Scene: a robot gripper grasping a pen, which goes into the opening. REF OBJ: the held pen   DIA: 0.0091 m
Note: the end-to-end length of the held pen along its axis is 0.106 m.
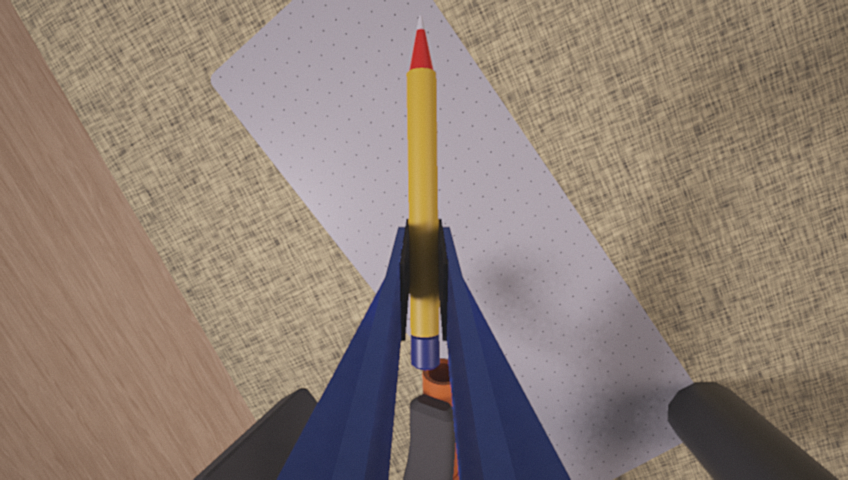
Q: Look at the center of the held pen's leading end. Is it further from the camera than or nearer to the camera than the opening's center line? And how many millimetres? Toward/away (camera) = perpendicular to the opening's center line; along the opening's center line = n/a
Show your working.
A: Leading end at [425, 365], opening at [442, 371]
Gap along the axis ≈ 5.6 mm
Pushed straight in, it lands at [425, 380]
Its miss has a component of 9.5 px nearer to the camera
Scale that way ≈ 2.11 px/mm
Offset = 9.5 / 2.11 = 4.5 mm
So: 4.5 mm nearer

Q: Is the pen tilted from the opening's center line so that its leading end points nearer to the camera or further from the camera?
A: Nearer
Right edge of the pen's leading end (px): [436, 365]
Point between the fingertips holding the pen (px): [423, 249]
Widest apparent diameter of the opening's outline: 29 px
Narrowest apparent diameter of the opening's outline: 19 px
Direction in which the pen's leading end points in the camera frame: [0.01, 1.00, 0.06]
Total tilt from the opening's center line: 18 deg
